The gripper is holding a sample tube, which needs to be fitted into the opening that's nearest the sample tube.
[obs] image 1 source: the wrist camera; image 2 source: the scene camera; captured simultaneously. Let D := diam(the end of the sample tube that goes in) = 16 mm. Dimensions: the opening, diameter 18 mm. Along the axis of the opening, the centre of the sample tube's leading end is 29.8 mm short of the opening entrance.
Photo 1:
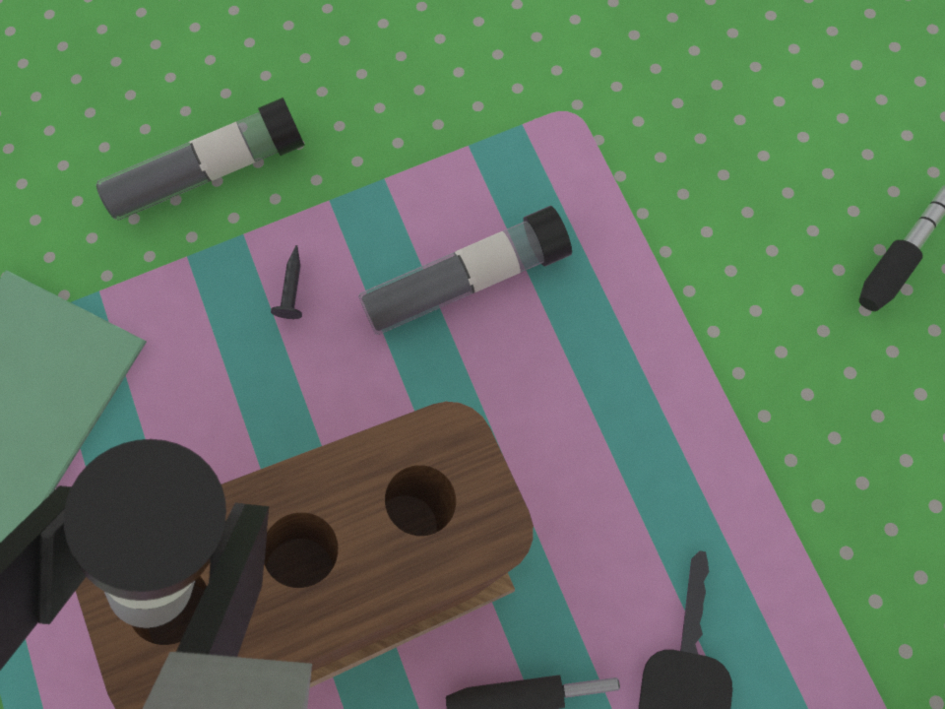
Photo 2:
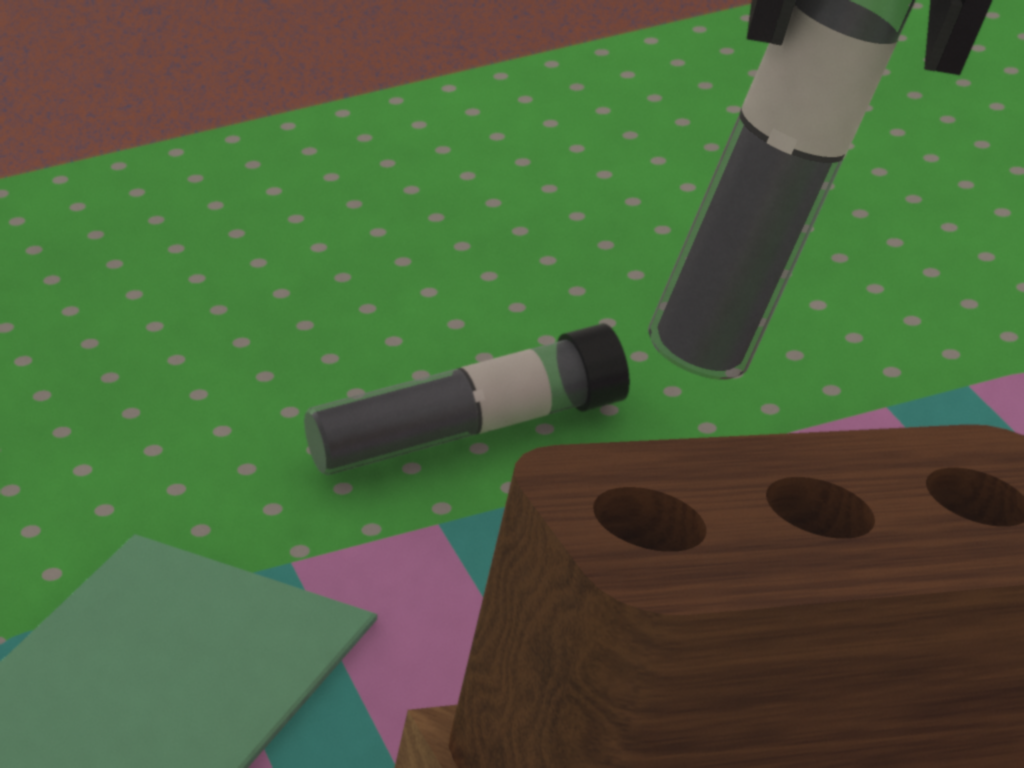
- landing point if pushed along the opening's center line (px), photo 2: (649, 519)
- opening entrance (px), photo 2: (649, 518)
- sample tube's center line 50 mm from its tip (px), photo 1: (148, 545)
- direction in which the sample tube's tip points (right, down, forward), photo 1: [-0.31, 0.35, 0.89]
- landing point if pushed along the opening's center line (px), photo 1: (168, 604)
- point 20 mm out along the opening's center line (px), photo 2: (680, 407)
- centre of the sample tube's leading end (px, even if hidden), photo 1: (150, 586)
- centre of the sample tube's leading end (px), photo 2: (696, 352)

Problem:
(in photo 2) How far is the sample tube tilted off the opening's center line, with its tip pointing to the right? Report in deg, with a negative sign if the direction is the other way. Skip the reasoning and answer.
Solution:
-8

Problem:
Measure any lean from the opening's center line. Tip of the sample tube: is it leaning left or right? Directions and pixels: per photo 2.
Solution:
Left.
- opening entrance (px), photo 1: (168, 603)
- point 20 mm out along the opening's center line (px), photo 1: (157, 591)
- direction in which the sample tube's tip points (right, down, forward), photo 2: [-0.33, 0.82, 0.46]

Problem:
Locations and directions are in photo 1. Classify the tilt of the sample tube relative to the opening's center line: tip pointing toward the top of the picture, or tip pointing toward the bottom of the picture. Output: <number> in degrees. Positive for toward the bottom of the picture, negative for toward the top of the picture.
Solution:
-1

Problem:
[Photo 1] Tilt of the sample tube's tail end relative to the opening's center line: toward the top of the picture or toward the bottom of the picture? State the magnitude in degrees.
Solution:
down, 1°
